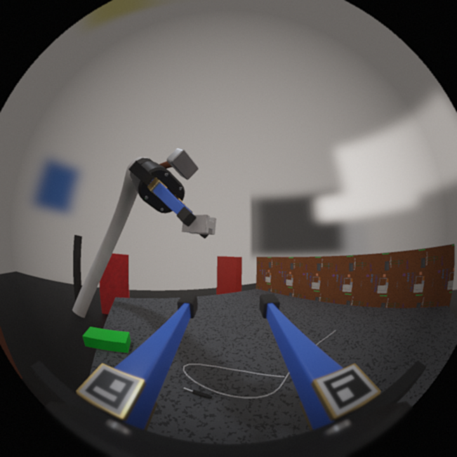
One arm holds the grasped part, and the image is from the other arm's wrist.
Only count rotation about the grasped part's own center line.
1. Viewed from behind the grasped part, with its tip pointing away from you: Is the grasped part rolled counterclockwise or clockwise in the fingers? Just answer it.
clockwise

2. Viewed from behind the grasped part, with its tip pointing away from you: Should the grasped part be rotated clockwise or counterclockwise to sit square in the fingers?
counterclockwise
